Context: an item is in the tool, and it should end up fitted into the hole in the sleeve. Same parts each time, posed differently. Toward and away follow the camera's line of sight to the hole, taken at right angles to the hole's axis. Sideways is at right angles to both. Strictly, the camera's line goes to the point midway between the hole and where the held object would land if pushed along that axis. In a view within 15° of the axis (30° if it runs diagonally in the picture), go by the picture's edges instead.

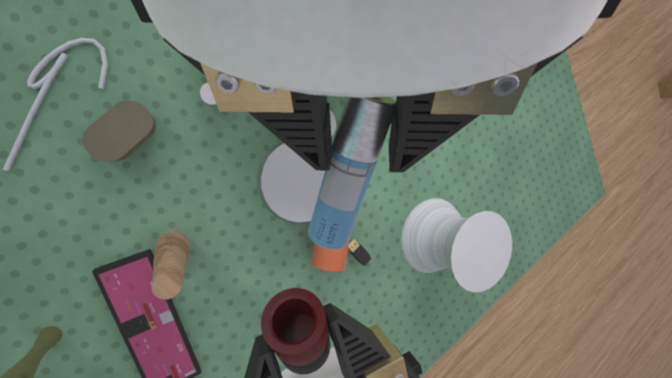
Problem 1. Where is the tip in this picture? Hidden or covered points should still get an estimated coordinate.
[327, 236]
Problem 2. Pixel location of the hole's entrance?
[293, 318]
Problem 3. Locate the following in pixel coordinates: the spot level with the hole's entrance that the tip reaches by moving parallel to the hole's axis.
[330, 260]

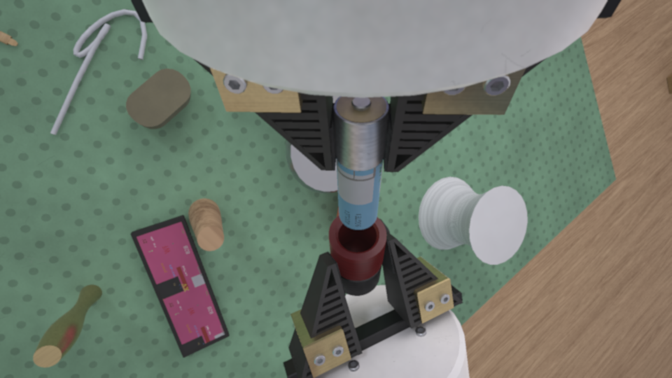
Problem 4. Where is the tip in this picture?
[358, 213]
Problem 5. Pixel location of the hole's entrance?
[357, 233]
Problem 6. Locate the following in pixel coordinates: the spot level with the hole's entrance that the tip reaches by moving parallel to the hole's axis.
[357, 226]

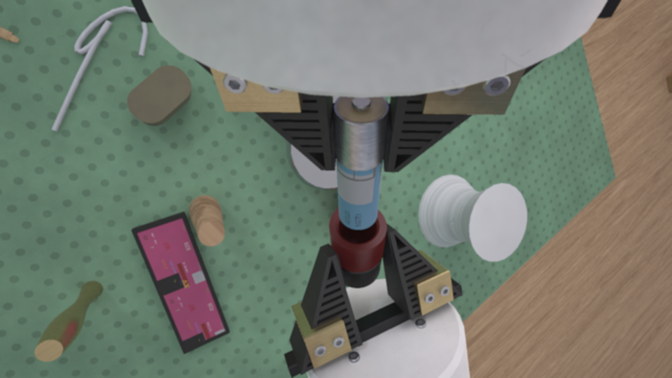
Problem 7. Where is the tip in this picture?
[358, 213]
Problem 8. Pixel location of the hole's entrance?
[357, 225]
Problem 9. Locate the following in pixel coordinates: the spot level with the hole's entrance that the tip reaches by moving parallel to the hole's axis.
[357, 225]

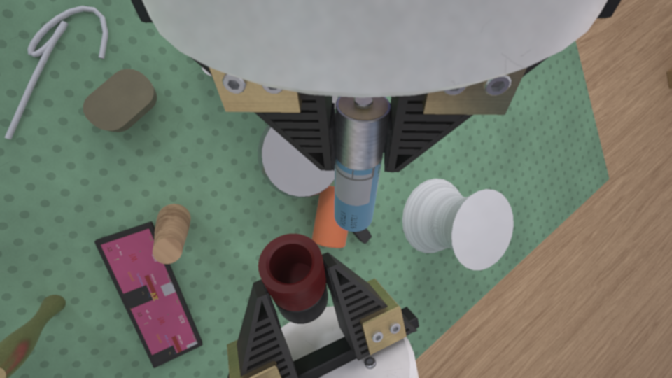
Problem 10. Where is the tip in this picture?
[353, 216]
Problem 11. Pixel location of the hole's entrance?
[290, 261]
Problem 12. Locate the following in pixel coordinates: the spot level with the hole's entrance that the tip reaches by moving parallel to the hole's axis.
[353, 219]

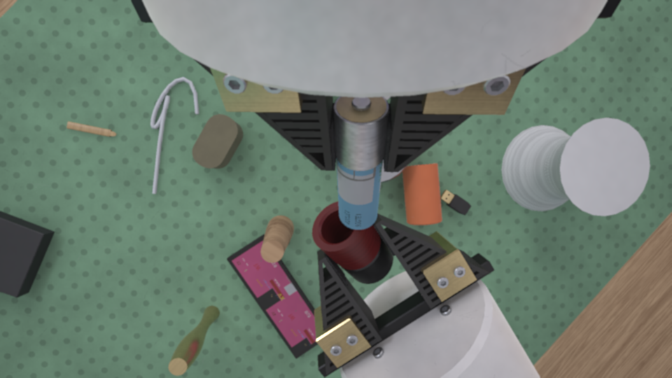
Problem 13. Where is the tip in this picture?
[358, 213]
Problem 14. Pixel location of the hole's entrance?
[336, 224]
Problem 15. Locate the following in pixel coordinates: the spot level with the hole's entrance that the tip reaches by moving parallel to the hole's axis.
[362, 219]

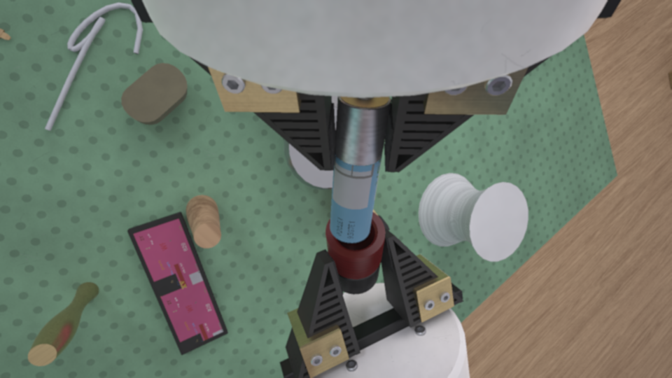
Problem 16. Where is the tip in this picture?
[349, 228]
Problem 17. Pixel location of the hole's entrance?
[355, 231]
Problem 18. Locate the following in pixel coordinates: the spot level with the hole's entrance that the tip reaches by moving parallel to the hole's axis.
[349, 237]

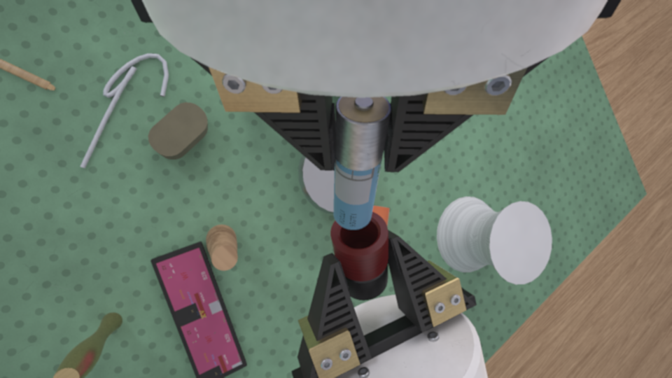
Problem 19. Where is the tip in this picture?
[352, 213]
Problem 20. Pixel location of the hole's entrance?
[358, 231]
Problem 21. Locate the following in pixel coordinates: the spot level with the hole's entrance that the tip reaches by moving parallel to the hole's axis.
[354, 229]
